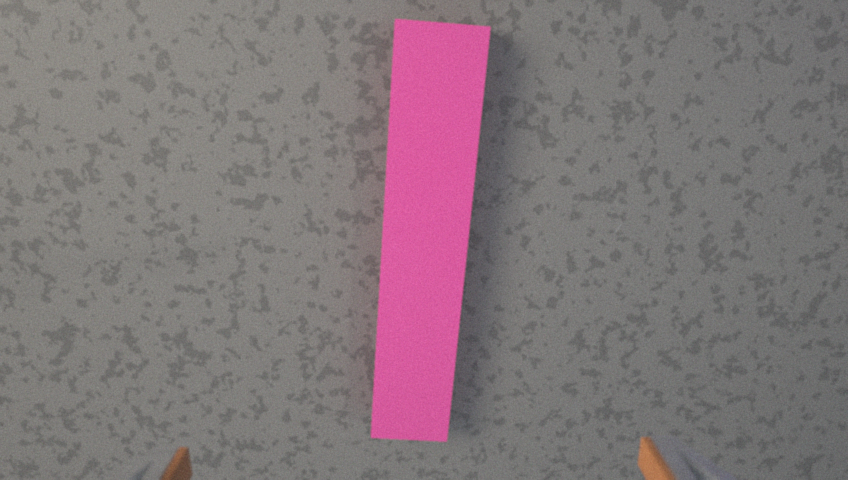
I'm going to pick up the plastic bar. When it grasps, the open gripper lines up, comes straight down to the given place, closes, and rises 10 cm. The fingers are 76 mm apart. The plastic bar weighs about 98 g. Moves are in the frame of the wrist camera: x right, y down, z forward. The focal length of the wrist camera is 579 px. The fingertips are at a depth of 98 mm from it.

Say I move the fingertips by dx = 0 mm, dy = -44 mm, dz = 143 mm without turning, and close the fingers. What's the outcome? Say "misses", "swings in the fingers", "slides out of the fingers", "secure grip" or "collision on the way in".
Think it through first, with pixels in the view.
Open fingertips: (330, 223) and (512, 220)
Their height above the table: 6 mm
Way in: clear.
The fingers overlap it by 12 mm from their tips.
Width at the pads: 34 mm
Once gripped, the pads press on it about 5° from head-on.
Weight: about 98 g
Center of mass: (423, 248), 10 mm horizontally from the middle of where it's gripped
The pads can hold that.
Answer: secure grip

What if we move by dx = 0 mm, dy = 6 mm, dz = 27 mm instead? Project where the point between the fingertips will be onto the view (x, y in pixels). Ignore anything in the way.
(418, 437)
